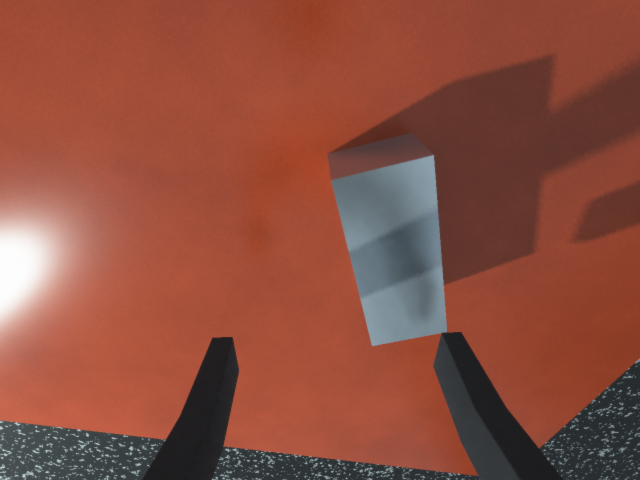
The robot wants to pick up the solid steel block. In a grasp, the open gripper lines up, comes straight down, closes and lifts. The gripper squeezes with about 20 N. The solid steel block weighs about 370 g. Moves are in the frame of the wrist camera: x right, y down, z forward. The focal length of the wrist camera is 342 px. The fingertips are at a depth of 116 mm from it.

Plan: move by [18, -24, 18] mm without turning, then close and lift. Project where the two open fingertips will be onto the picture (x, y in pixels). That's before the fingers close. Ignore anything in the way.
[294, 278] and [467, 275]

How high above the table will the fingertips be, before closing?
8 mm

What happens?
It's held firmly, and lifts cleanly.

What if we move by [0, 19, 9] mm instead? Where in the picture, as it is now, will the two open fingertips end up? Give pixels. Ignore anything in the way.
[242, 398] and [428, 394]

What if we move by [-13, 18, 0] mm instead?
[196, 407] and [398, 402]

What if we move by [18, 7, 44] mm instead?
[298, 337] and [444, 334]

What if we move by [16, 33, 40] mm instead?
[293, 398] and [442, 394]
